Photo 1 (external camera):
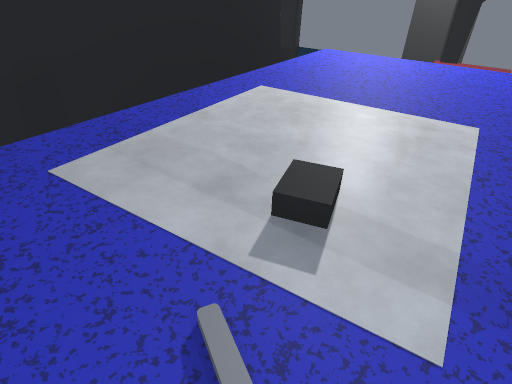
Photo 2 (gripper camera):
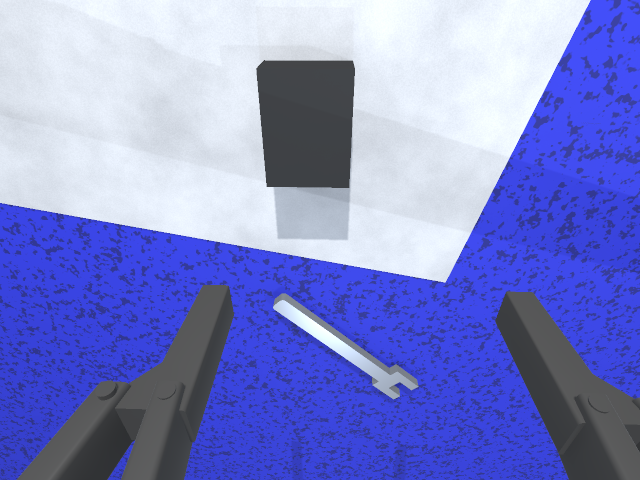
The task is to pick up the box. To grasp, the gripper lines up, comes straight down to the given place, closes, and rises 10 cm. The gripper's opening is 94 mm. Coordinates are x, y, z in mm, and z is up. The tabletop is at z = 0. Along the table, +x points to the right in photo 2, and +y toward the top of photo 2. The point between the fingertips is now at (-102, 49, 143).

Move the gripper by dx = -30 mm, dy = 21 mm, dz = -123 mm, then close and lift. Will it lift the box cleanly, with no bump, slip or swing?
Yes
